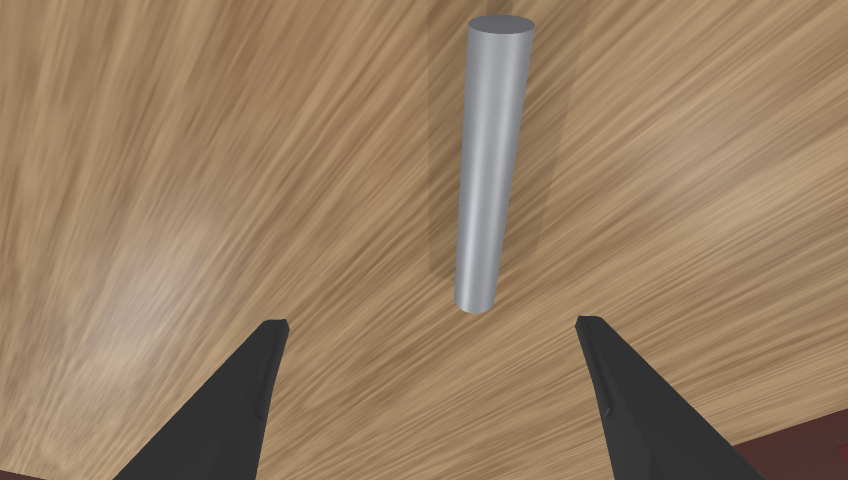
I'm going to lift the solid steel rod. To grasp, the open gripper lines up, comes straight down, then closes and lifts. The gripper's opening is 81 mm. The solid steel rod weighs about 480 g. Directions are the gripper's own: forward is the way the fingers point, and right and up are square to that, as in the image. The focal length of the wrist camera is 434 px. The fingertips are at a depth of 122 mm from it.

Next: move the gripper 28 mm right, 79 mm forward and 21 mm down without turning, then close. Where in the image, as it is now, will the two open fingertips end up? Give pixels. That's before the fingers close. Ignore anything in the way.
(401, 209) and (582, 206)

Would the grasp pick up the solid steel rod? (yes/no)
no
